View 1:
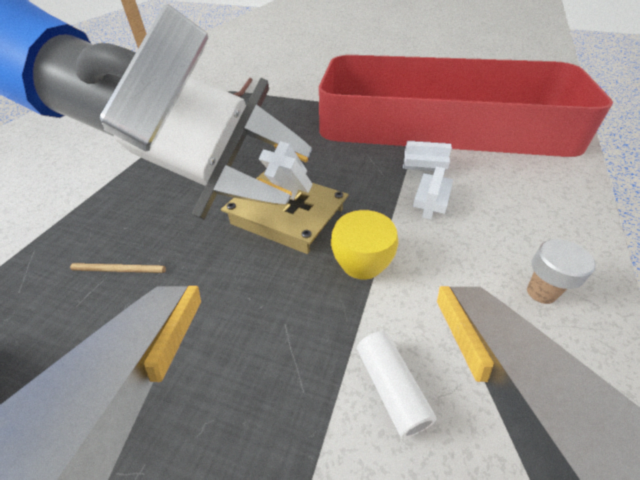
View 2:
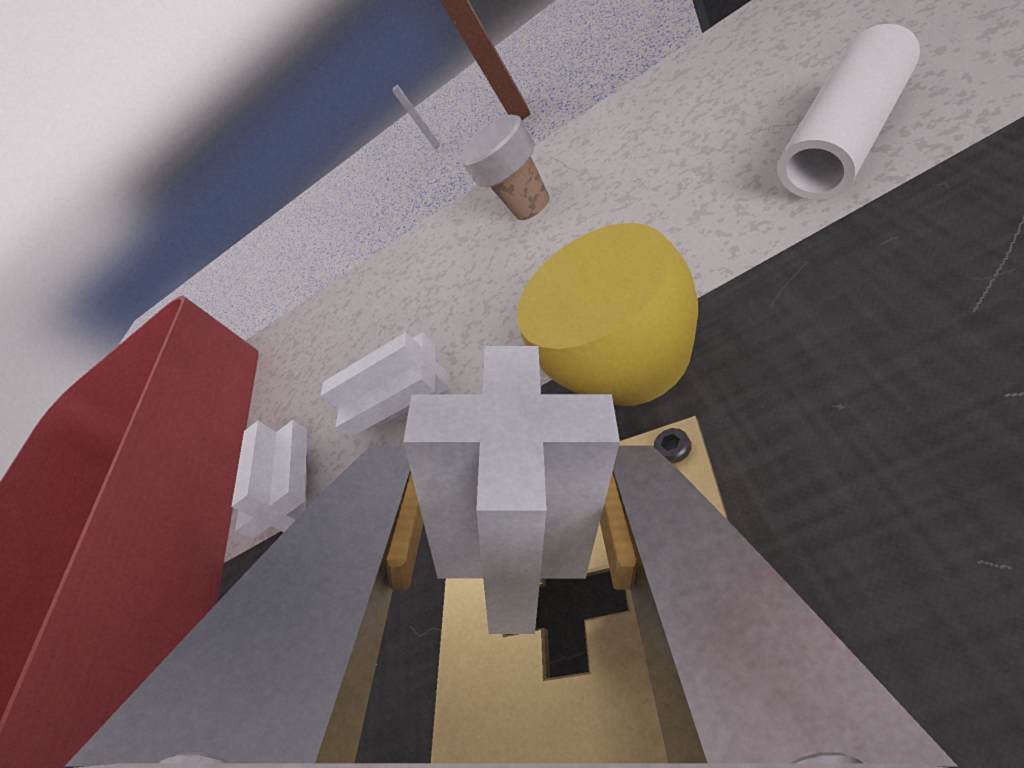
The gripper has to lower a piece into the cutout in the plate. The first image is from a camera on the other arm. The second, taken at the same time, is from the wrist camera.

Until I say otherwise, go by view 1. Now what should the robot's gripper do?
Swing the piece's back end 17.0 deg right and 27.3 deg away from the camera, pivoting on its tip. Shift the piece 0.6 mm left and 1.0 mm away from the camera. Then guide it straight in.

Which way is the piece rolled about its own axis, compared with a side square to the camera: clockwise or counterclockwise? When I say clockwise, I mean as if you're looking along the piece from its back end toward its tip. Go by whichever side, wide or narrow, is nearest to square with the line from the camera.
counterclockwise
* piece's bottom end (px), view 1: (296, 183)
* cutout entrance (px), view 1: (297, 202)
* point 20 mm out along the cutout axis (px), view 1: (294, 180)
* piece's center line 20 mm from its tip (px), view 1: (286, 170)
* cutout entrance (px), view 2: (561, 600)
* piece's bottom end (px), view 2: (511, 558)
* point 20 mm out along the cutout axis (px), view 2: (501, 560)
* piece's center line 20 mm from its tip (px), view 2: (511, 492)
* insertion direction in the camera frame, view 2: [0.53, 0.57, 0.63]
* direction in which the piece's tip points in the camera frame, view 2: [0.00, 0.68, 0.73]
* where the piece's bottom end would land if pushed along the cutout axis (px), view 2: (563, 593)
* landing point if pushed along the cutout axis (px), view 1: (297, 203)
